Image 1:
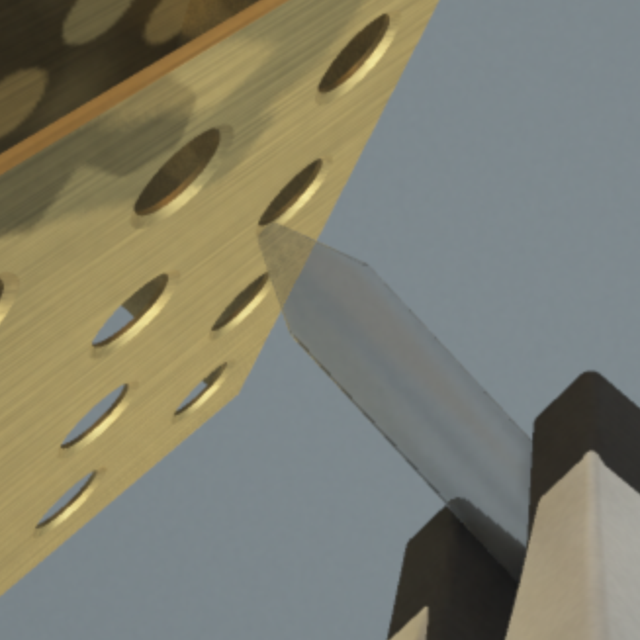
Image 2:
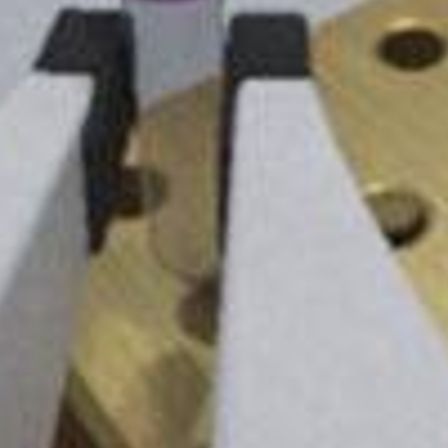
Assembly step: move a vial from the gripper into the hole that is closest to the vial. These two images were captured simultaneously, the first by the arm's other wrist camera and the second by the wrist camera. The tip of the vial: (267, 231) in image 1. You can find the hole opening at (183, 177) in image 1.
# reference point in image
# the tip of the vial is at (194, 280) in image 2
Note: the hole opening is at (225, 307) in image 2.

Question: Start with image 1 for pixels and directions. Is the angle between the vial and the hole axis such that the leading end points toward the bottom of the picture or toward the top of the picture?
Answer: Up
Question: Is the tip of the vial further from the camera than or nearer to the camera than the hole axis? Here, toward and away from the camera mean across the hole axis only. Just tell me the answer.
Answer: Nearer
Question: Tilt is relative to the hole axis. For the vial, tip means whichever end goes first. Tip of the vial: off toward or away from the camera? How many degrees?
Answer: Away, 2°
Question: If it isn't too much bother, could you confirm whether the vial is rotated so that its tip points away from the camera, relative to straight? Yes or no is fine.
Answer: Yes
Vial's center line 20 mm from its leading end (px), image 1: (397, 372)
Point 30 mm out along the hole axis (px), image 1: (389, 367)
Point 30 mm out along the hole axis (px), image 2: (205, 180)
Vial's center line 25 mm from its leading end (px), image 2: (185, 175)
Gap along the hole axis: 11.5 mm
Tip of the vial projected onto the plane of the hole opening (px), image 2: (202, 323)
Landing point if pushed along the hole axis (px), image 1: (186, 156)
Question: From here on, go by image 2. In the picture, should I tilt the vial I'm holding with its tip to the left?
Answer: No
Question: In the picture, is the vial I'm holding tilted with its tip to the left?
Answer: Yes
